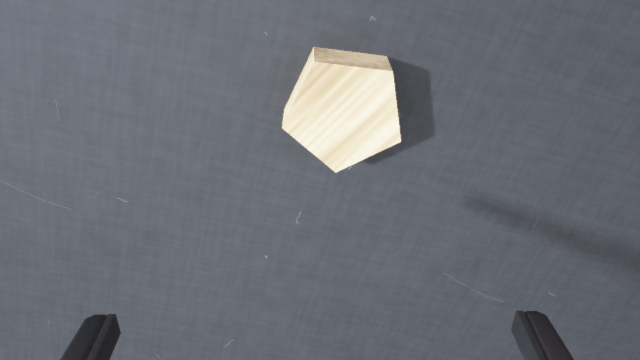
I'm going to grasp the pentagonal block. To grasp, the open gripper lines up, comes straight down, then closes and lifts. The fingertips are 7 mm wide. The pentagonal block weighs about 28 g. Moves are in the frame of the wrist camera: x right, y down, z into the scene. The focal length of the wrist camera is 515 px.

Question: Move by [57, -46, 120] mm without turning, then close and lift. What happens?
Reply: A finger hits the pentagonal block on the way in.

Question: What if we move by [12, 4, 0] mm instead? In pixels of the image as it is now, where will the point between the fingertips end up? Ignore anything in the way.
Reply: [360, 335]
